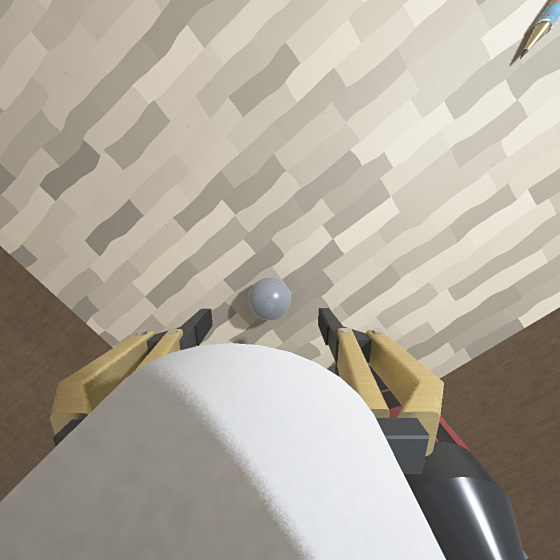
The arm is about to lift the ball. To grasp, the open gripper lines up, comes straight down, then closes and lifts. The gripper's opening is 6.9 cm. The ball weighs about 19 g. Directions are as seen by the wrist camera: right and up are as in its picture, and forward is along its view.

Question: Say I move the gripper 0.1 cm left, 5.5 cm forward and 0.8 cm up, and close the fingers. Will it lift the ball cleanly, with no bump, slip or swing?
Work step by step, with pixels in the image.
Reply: Open fingertips: (230, 297) and (306, 297)
Their height above the table: 2.3 cm
Way in: clear.
The fingers overlap it by 1.7 cm from their tips.
Width at the pads: 3.7 cm
Once gripped, the pads press on it about 10° from head-on.
Weight: about 19 g
Center of mass: (269, 298), 0.2 cm horizontally from the middle of where it's gripped
The pads can hold that.
Answer: Yes.

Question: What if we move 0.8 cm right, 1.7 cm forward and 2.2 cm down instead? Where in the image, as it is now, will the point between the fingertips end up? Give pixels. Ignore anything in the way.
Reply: (277, 342)

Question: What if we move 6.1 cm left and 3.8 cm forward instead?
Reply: (195, 308)

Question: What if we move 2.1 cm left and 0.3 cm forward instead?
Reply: (233, 316)

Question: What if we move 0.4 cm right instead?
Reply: (271, 316)

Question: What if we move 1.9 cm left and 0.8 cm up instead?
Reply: (236, 304)

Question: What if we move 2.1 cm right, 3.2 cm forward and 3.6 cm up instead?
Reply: (293, 265)
